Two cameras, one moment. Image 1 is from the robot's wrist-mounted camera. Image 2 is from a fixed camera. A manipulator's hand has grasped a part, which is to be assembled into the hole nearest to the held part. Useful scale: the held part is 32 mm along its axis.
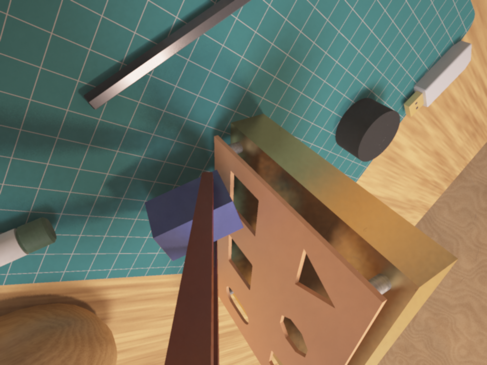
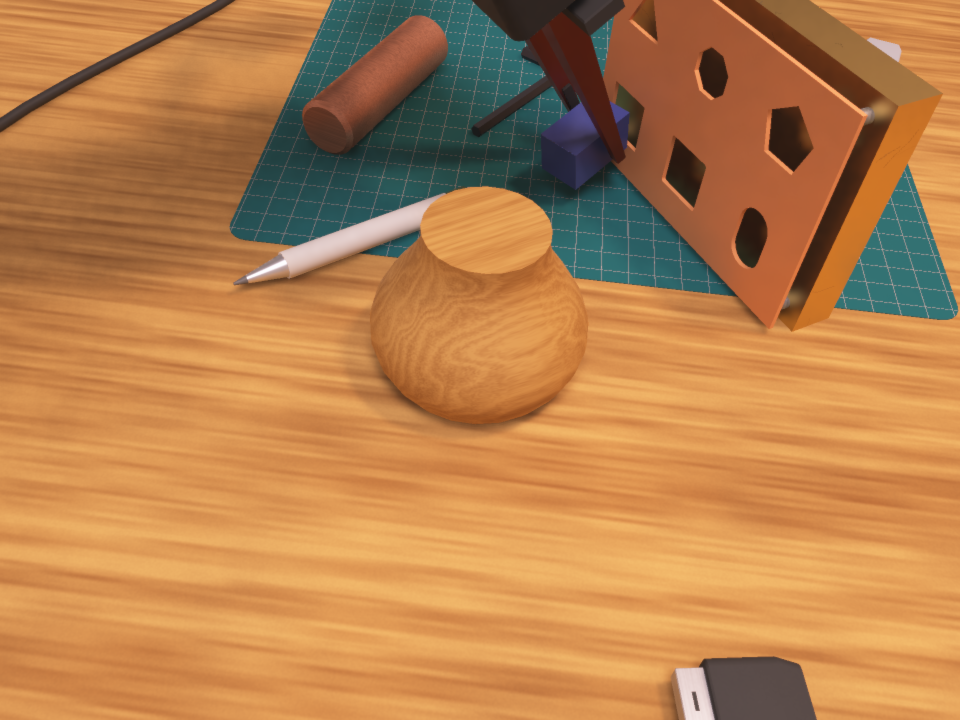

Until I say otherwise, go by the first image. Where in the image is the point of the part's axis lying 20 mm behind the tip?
(186, 219)

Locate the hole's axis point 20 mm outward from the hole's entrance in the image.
(200, 221)

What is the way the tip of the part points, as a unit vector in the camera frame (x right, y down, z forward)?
[0.90, -0.42, 0.08]

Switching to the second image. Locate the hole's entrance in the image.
(625, 116)

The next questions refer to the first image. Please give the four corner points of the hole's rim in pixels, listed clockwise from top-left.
(230, 170), (258, 200), (255, 236), (229, 206)

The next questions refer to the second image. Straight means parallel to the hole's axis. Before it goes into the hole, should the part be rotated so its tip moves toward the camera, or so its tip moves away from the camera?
It should be rotated so its tip moves toward the camera.

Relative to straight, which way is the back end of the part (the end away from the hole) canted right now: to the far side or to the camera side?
Camera side

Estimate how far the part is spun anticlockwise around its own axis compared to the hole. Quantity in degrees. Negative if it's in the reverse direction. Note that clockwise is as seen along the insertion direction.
-1.9

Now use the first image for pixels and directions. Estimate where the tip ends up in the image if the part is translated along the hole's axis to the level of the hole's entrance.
(240, 194)

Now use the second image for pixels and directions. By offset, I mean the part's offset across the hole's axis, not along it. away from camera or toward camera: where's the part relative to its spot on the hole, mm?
away from camera, 4.0 mm

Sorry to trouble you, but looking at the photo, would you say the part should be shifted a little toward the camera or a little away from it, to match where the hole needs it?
toward

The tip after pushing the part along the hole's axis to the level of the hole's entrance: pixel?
(620, 117)

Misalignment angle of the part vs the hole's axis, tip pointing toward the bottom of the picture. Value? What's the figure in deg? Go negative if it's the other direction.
-20.0

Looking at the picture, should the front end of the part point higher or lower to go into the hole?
lower

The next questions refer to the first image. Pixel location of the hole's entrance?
(242, 203)

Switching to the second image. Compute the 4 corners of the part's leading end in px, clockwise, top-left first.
(594, 92), (629, 112), (627, 147), (593, 127)

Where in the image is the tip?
(610, 119)

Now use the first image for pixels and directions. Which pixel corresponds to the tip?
(230, 198)

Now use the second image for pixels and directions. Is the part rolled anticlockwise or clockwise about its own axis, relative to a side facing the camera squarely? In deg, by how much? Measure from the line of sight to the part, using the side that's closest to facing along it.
Anticlockwise, 34.8°

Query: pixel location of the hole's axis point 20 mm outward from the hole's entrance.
(584, 127)

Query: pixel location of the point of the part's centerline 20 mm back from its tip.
(578, 145)
